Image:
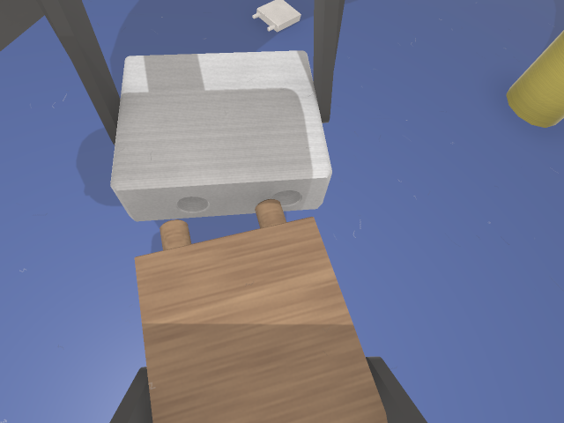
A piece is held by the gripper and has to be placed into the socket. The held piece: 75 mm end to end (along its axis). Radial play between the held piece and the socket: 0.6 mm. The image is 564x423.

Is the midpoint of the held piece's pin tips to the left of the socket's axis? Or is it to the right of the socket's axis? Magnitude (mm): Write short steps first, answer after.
Leading end at [221, 215], socket at [240, 202]
Gap along the axis ≈ 4.0 mm
Pushed straight in, it lands at [220, 203]
Its miss has a component of 19.2 px to the left
Scale that way ≈ 3.24 px/mm
Offset = 19.2 / 3.24 = 5.9 mm
So: Left, 5.9 mm
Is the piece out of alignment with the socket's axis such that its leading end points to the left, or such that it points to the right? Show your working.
Leading end at [221, 215]
50 mm back along its center line: [263, 388]
If it were straight, that would be at [229, 395]
The difference has a component of 34.2 px to the right
At about 4.11 px/mm, that's 34.2 / 4.11 = 8.3 mm
Its rear end leans asin(8.3 / 50) = 10° that way, so its leading end points to the left
So: Left
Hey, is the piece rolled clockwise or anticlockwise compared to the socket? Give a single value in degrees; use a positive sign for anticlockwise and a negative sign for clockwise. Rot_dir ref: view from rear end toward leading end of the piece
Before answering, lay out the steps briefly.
Across its leading end, its midline runs from [160, 228] to [279, 202]
Matched to the socket, that would run from [160, 228] to [279, 202]
So it's rolled about 0°
So: 0
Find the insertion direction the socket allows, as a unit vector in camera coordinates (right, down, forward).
[-0.10, -0.88, 0.47]
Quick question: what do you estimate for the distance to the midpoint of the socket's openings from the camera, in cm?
11.7 cm
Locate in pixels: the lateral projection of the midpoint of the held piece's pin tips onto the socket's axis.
[240, 213]
